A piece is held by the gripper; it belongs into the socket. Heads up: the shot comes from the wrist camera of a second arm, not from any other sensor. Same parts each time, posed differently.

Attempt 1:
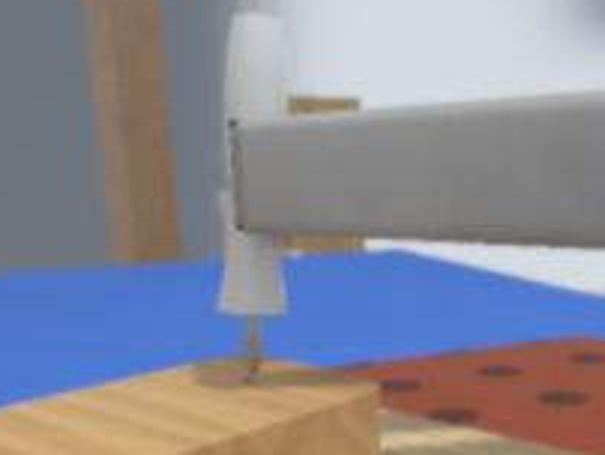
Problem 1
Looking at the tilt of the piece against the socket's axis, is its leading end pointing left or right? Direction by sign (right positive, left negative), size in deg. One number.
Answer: -5

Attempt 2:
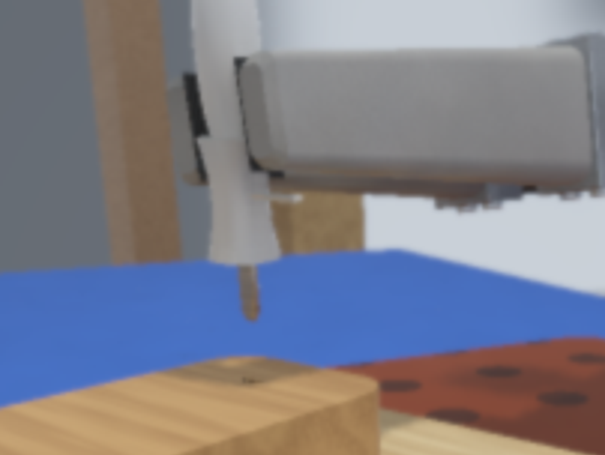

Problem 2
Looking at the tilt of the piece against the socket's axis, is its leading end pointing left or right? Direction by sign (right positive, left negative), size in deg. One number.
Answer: 1

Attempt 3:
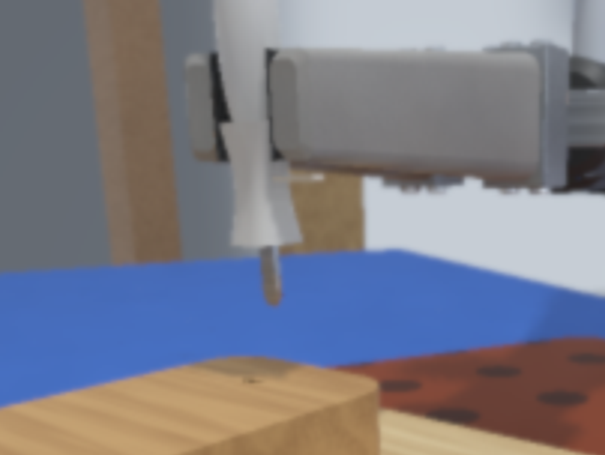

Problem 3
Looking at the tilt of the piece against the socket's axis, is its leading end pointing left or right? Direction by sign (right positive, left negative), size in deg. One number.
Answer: 1

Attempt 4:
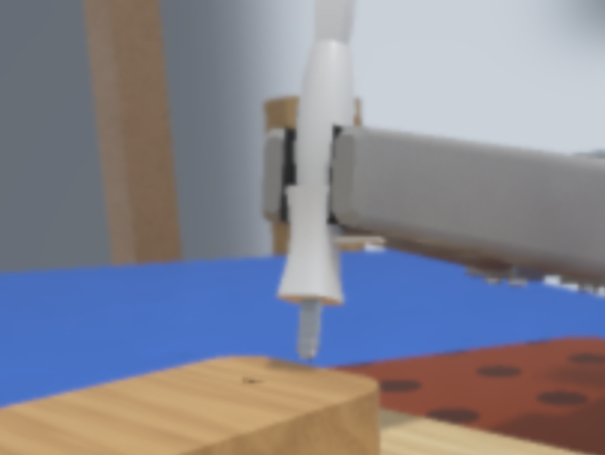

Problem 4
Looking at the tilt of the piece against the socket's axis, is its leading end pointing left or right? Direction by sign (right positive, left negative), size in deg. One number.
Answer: -8

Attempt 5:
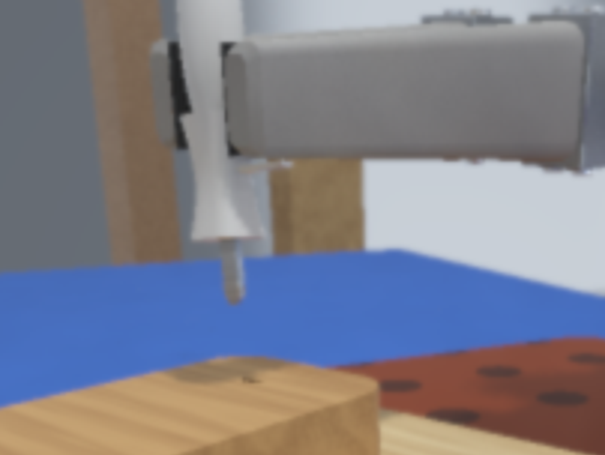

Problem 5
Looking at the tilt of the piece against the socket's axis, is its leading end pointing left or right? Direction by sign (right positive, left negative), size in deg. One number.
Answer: 1

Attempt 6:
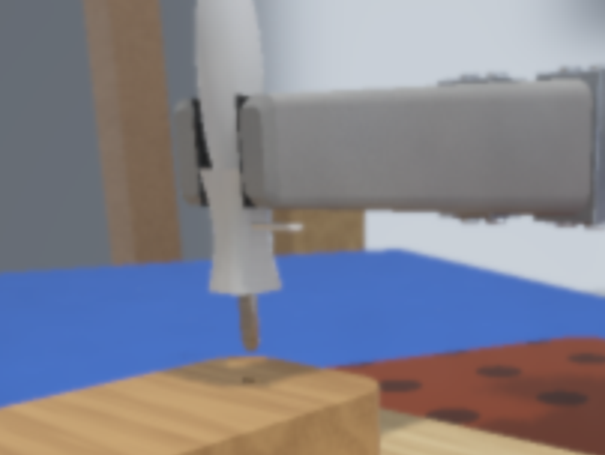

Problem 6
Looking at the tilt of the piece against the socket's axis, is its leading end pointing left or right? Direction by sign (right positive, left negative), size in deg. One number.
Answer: 0

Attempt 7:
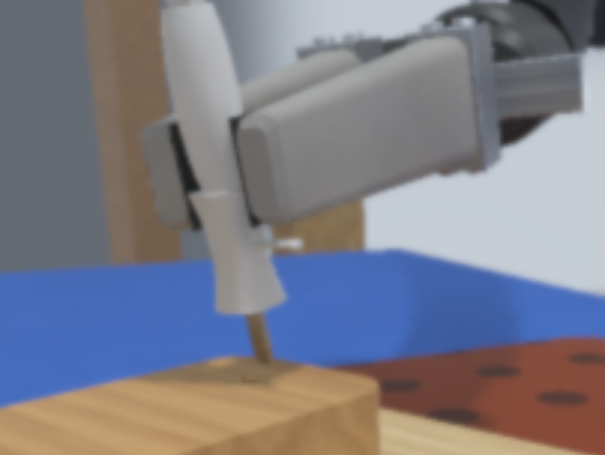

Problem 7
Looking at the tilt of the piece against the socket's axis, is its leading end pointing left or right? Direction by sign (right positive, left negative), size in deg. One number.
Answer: 8

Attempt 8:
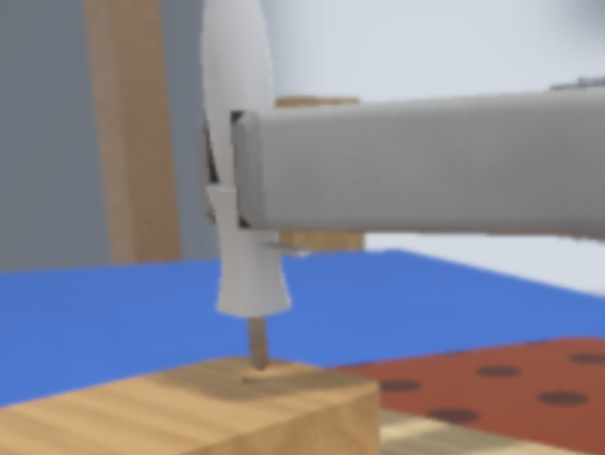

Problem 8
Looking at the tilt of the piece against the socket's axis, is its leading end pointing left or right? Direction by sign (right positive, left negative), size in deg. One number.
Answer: 0
